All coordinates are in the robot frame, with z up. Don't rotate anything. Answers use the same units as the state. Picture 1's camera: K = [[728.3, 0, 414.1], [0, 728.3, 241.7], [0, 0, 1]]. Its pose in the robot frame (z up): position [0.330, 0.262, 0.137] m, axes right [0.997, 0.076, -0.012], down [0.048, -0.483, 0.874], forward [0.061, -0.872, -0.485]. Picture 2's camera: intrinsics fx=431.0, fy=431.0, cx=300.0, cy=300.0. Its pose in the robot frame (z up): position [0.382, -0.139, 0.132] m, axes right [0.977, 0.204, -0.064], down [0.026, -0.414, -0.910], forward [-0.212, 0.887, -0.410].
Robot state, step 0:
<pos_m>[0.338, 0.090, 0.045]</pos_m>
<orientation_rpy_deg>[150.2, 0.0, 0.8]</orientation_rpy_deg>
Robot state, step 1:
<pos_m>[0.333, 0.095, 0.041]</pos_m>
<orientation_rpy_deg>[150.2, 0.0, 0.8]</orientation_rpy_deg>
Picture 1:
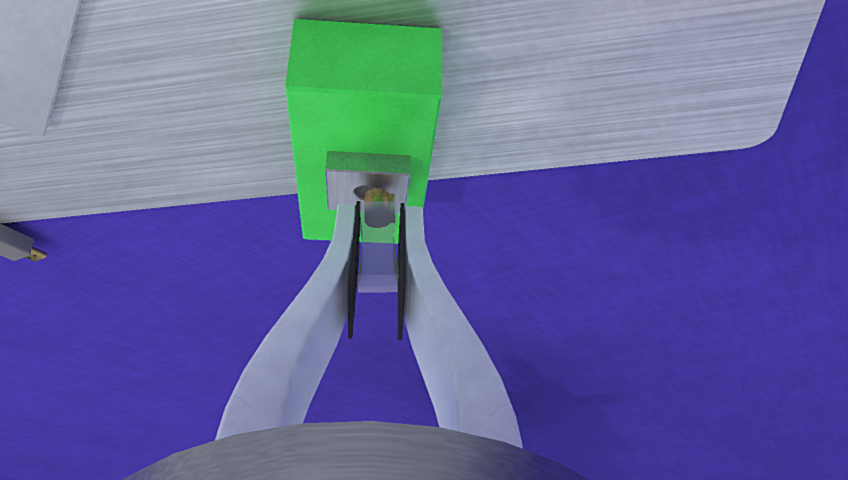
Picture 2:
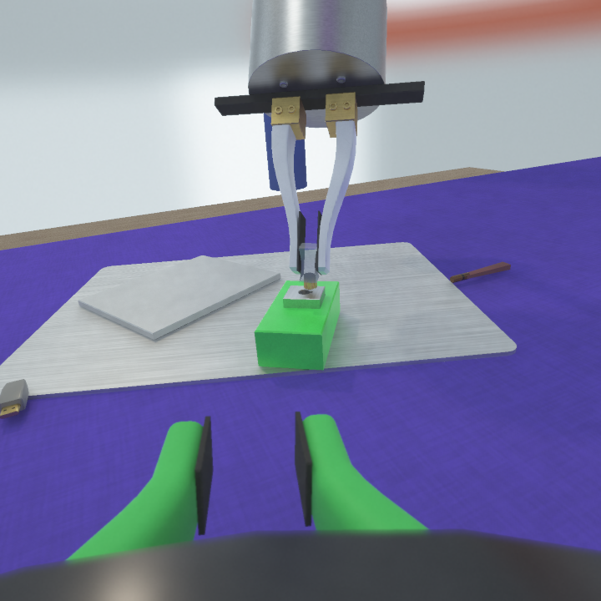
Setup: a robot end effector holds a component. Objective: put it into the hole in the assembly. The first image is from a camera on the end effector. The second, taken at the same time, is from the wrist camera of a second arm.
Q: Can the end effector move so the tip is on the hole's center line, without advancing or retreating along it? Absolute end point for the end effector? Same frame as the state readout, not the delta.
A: [0.330, 0.093, 0.041]
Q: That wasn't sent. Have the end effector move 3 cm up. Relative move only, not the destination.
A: [0.000, 0.000, 0.030]
